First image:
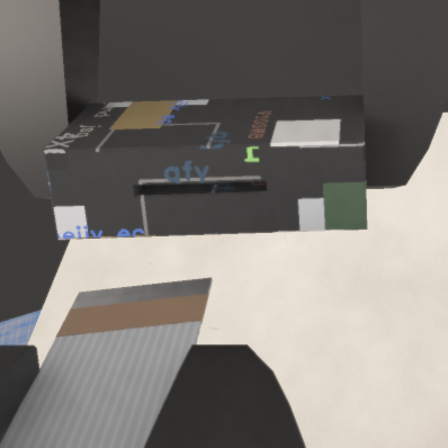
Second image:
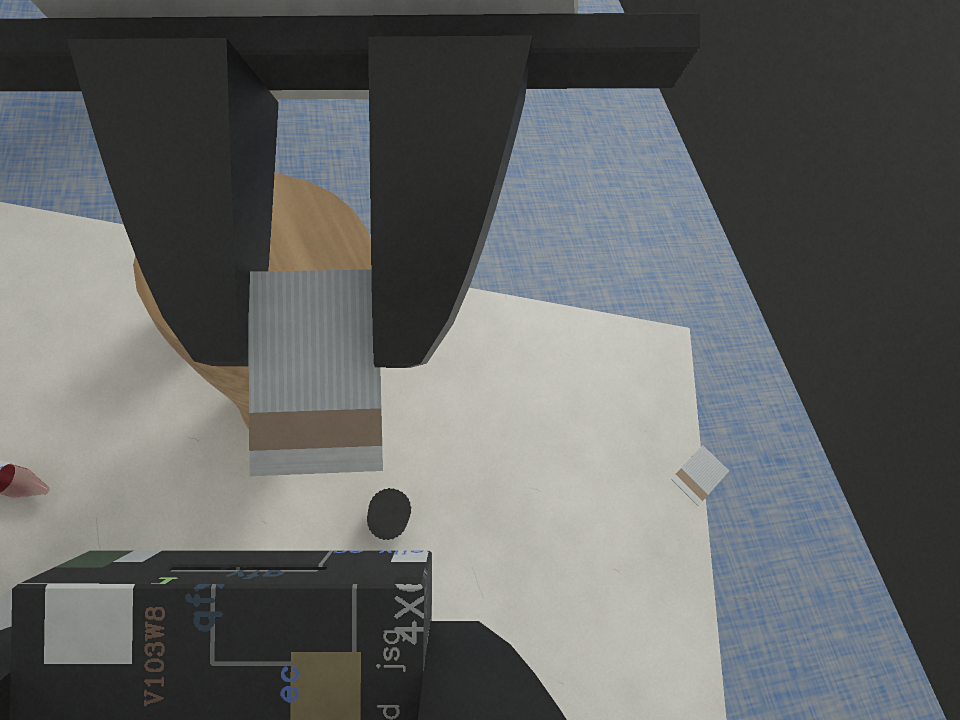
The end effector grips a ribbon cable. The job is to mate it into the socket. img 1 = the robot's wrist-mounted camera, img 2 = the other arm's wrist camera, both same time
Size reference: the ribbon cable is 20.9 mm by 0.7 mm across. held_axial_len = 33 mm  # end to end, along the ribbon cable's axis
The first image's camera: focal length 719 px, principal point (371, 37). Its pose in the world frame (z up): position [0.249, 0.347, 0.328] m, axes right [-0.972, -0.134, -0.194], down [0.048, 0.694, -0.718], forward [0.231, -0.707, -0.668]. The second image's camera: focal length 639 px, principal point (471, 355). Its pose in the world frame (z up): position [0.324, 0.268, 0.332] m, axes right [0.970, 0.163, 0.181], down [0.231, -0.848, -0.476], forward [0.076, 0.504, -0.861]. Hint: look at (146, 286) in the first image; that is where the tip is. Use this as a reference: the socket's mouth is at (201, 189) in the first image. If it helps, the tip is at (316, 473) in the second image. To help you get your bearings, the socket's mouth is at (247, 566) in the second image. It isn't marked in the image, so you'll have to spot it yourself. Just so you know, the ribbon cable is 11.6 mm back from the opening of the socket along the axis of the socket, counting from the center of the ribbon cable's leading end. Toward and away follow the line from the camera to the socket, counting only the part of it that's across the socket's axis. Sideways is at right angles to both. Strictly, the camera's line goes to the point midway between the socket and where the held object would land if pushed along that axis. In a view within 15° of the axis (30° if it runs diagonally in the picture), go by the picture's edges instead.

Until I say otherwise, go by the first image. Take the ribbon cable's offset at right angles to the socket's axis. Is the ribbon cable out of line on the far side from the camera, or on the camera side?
On the far side from the camera, 12.8 mm.
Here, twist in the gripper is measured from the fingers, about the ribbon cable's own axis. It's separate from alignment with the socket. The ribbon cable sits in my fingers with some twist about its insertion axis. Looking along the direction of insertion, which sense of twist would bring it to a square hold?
Clockwise
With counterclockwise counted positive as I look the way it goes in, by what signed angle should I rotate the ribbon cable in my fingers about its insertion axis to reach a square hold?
-6°
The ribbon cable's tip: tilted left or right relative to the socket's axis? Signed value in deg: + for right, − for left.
-3
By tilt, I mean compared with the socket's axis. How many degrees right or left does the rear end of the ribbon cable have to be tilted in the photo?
3° left.
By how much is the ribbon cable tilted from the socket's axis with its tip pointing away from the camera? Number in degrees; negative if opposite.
-1
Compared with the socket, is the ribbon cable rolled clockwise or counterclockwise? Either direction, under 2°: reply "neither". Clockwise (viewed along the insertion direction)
Counterclockwise
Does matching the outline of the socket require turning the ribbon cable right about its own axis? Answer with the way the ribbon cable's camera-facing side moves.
Yes
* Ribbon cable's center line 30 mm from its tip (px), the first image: (83, 446)
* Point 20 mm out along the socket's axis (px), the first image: (171, 254)
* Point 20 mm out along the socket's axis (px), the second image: (249, 426)
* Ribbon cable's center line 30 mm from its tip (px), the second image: (313, 287)
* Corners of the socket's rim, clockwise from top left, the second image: (166, 569), (173, 564), (327, 564), (324, 569)
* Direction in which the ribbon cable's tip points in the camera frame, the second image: [0.03, 1.00, -0.07]
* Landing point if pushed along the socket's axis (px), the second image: (316, 546)
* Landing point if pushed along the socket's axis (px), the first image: (165, 246)
